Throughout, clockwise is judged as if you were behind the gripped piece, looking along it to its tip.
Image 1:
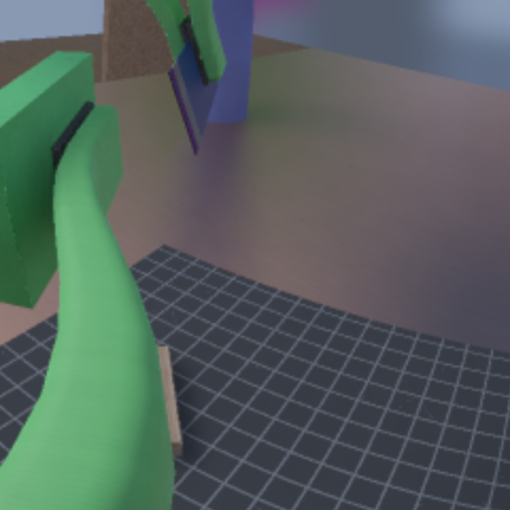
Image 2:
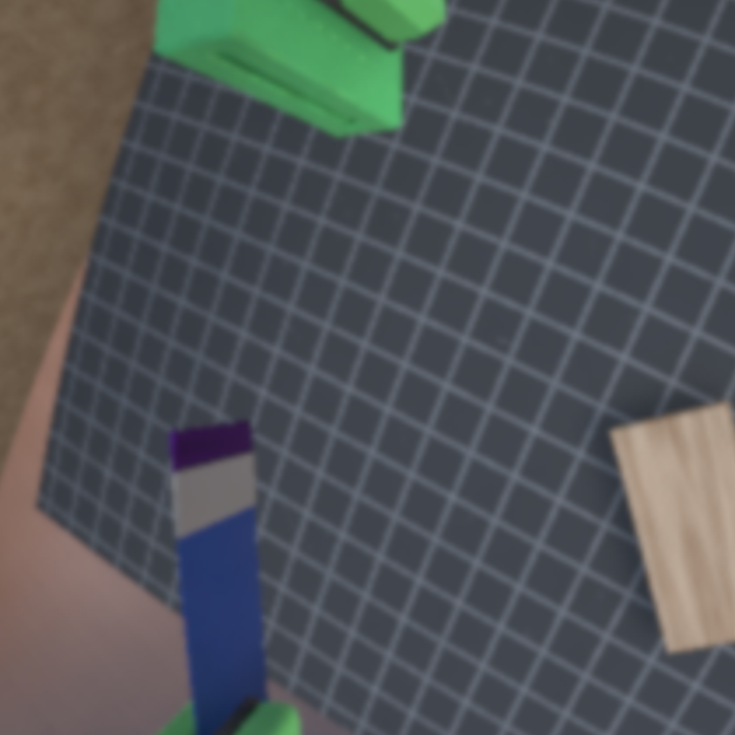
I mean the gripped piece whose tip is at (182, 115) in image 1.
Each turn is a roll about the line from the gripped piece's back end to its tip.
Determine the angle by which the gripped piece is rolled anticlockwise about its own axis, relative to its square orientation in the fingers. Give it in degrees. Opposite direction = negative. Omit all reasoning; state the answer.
0
